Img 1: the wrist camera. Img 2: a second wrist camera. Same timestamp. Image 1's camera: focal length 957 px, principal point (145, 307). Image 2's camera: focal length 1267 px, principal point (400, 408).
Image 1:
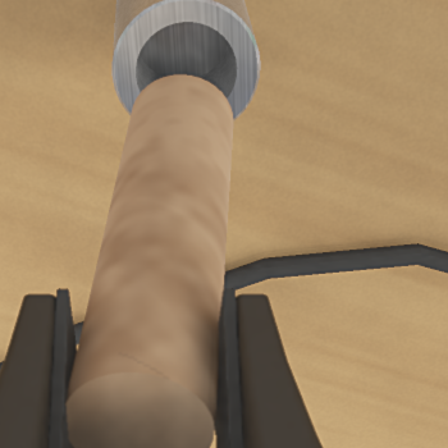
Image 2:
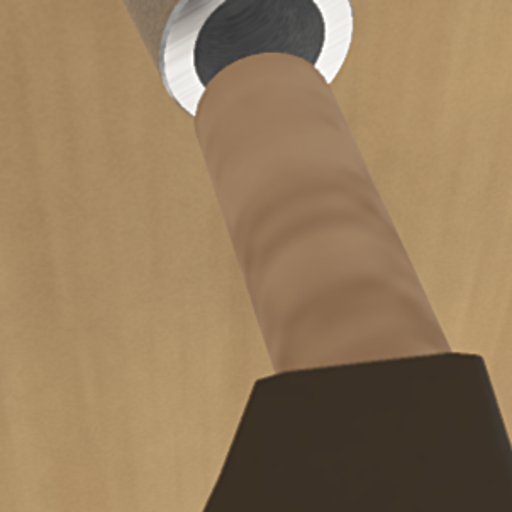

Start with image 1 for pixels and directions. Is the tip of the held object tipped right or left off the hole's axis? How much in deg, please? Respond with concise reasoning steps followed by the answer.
Tip at (181, 122)
50 mm back along its center line: (141, 400)
If it were straight, that would be at (202, 363)
The difference has a component of 65.0 px left
At about 11.38 px/mm, that's 65.0 / 11.38 = 5.7 mm
Its tail end leans asin(5.7 / 50) = 7° that way, so its tip points right
=> right, 7 degrees

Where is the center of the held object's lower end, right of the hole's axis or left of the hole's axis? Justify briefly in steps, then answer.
Tip at (181, 122), hole at (186, 72)
Gap along the axis ≈ 9.7 mm
Pushed straight in, it lands at (179, 92)
Its miss has a component of 8.8 px left
Scale that way ≈ 7.35 px/mm
Offset = 8.8 / 7.35 = 1.2 mm
=> left

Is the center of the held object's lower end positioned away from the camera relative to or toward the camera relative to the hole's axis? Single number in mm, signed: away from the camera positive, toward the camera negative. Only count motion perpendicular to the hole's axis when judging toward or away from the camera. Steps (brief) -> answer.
Image 1: tip at (181, 122), hole at (186, 72)
Image 2: tip at (265, 115), hole at (260, 46)
Let g be the gap along the axis, d the offset away from image 1's camera, and s the offset to the right in image 1
s ≈ -1.2 mm
In image 1 it looks 6.2 mm out along the axis: 0.37 g + 0.93 d + 0.01 s = 6.2
In image 2 it looks 5.4 mm out along the axis: 0.66 g + 0.76 s = 5.4
Solving: g = 9.6 mm, d = 2.9 mm
=> 2.9

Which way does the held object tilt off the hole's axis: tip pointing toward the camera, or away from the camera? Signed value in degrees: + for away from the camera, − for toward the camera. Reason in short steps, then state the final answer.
Tip at (181, 122)
50 mm back along its center line: (141, 400)
If it were straight, that would be at (202, 363)
The difference has a component of 35.3 px away from the camera
At about 8.82 px/mm, that's 35.3 / 8.82 = 4.0 mm
Its tail end leans asin(4.0 / 50) = 5° that way, so its tip points toward the camera
=> -5

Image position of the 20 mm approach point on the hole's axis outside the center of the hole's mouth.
(192, 135)

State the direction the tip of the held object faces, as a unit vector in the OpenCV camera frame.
[0.10, -0.64, 0.76]

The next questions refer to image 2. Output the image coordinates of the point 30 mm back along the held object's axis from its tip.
(353, 339)

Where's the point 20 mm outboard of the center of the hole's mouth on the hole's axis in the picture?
(337, 179)

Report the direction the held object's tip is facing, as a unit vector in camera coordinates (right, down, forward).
[-0.30, -0.73, 0.62]

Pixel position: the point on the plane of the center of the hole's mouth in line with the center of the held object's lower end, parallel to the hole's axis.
(230, 53)

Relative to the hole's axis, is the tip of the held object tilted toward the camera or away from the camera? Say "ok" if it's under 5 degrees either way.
away
